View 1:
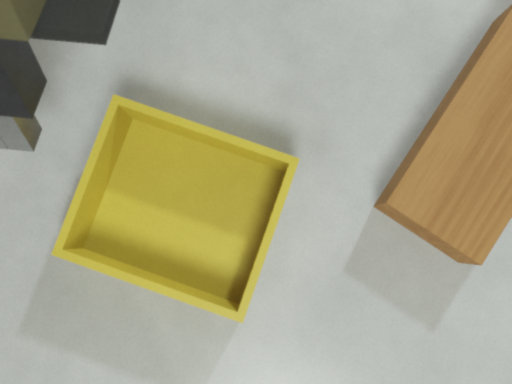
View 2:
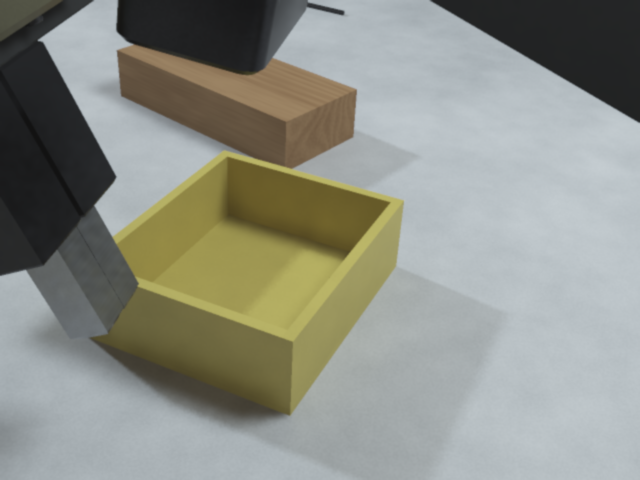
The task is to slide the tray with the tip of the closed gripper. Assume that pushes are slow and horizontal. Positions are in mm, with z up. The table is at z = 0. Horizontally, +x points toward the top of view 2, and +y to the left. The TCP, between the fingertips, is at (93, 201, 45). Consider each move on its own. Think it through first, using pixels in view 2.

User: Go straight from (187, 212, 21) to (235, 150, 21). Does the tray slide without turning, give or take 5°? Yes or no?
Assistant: Center of mass: (252, 275)
Path: (136, 210) to (296, 159)
Looking along the push, its line passes 51 mm left of the center of mass.
Pushing on the left turns it clockwise.
Answer: No

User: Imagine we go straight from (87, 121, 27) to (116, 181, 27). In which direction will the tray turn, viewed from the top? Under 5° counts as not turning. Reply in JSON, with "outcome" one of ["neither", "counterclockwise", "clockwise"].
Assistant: Center of mass: (252, 275)
Path: (385, 383) to (192, 313)
Looking along the push, its line passes 47 mm left of the center of mass.
Pushing on the left turns it clockwise.
Answer: {"outcome": "clockwise"}

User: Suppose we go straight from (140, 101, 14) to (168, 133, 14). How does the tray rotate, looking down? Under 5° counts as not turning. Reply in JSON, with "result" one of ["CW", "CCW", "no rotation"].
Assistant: Center of mass: (252, 275)
Path: (425, 309) to (337, 261)
Looking along the push, its line passes 27 mm right of the center of mass.
Pushing on the right turns it counterclockwise.
Answer: {"result": "CCW"}

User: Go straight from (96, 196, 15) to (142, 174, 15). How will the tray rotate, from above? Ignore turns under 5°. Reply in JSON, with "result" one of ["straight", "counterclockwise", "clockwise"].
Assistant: Center of mass: (252, 275)
Path: (134, 384) to (221, 295)
Looking along the push, its line passes 1 mm left of the center of mass.
That leaves almost no lever to turn it.
Answer: {"result": "straight"}

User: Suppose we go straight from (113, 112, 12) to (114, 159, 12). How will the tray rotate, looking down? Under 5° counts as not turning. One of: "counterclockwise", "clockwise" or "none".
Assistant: Center of mass: (252, 275)
Path: (400, 363) to (261, 356)
Looking along the push, its line passes 46 mm left of the center of mass.
Pushing on the left turns it clockwise.
Answer: clockwise

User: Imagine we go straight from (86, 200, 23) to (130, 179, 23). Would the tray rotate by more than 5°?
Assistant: Center of mass: (252, 275)
Path: (113, 388) to (203, 298)
The line of the push goes through the center of mass.
That leaves almost no lever to turn it.
Answer: No.
